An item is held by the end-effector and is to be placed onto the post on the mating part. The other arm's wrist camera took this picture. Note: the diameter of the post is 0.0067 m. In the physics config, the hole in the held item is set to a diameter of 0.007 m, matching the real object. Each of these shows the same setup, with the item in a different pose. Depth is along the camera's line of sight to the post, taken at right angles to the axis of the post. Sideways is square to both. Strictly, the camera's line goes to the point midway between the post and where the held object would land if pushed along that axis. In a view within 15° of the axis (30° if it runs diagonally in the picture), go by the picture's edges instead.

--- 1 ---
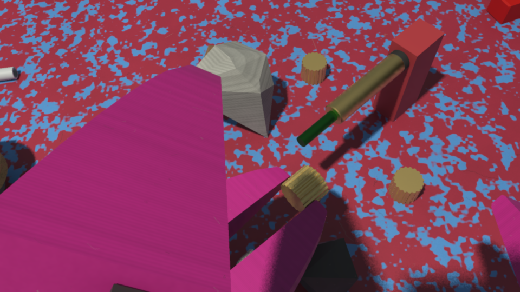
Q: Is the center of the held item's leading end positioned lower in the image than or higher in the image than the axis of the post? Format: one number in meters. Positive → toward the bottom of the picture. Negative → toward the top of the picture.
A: 0.0204
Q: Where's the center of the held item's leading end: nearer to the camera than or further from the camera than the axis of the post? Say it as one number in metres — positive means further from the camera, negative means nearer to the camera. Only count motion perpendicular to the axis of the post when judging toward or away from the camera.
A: -0.0078
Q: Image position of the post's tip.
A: (300, 142)

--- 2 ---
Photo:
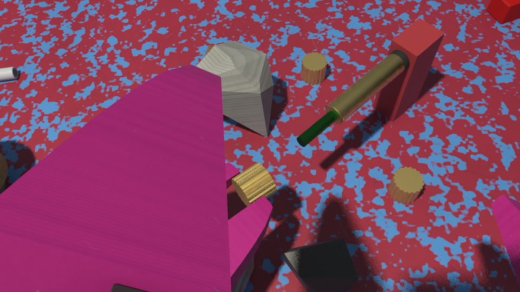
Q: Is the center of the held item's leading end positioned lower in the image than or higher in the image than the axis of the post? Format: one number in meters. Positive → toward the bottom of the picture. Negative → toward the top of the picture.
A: 0.0026
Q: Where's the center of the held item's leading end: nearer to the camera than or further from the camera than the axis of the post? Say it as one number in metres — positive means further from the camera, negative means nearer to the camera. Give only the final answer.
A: 0.0035
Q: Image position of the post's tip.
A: (300, 142)

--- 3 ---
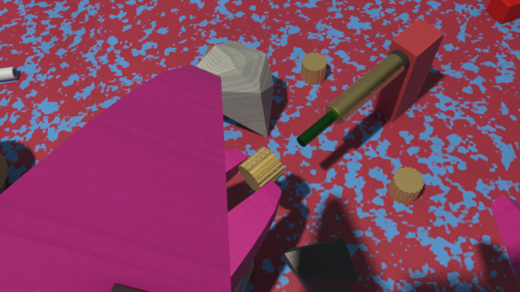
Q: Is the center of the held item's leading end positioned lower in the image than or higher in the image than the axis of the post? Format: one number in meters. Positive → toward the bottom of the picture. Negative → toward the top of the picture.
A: -0.0020
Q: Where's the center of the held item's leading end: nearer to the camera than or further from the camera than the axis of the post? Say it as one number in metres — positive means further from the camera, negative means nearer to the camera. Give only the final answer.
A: 0.0005
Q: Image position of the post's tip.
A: (300, 142)

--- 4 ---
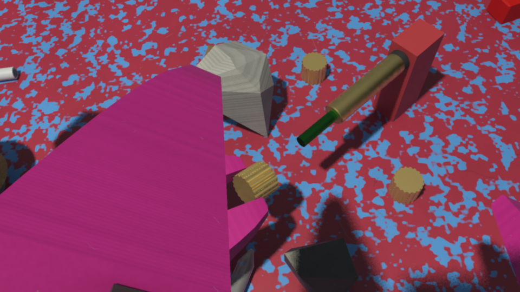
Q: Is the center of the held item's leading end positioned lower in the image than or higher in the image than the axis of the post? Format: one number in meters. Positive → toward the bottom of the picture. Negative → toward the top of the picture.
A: 0.0022
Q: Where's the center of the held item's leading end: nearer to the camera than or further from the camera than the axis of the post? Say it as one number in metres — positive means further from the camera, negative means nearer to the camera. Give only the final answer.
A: 0.0061
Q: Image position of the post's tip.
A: (300, 142)

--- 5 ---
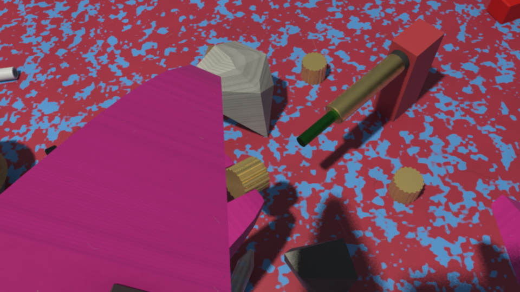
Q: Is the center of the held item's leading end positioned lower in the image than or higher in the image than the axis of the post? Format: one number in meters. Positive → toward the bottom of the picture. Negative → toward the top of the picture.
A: -0.0023
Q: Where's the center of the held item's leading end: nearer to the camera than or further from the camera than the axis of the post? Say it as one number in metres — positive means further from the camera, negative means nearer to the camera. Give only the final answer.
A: 0.0025
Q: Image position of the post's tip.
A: (300, 142)

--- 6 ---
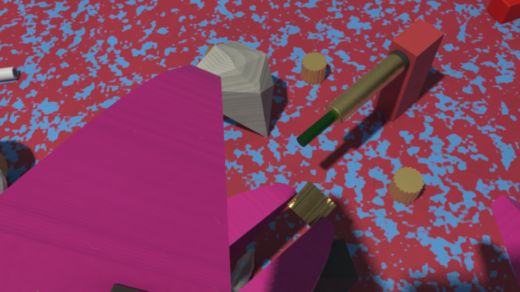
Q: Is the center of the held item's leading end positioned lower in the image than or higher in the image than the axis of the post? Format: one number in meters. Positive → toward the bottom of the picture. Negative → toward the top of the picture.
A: 0.0280
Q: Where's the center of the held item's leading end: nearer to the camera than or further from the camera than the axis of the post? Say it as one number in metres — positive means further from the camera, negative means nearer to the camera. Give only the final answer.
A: -0.0096
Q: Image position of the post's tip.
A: (300, 142)

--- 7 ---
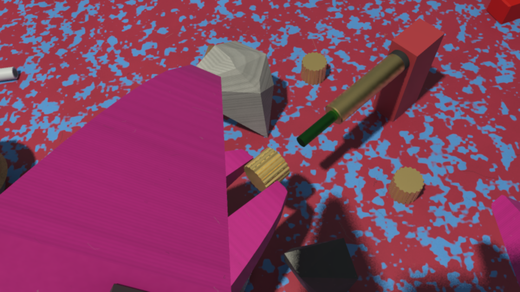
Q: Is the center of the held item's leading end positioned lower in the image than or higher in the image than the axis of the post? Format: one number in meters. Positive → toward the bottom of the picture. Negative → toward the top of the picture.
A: 0.0000
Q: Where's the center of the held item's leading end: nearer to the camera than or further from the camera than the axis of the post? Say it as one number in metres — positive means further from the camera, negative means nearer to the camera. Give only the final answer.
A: 0.0000
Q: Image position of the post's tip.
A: (300, 142)

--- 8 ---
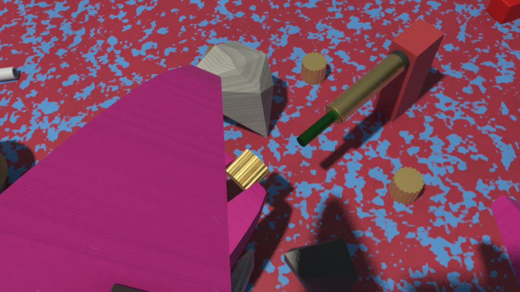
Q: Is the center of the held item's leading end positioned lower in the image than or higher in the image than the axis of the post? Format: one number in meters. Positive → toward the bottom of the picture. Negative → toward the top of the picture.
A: -0.0073
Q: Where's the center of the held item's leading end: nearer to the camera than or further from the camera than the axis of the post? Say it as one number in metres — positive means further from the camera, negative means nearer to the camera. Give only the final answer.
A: 0.0098
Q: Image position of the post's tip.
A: (300, 142)
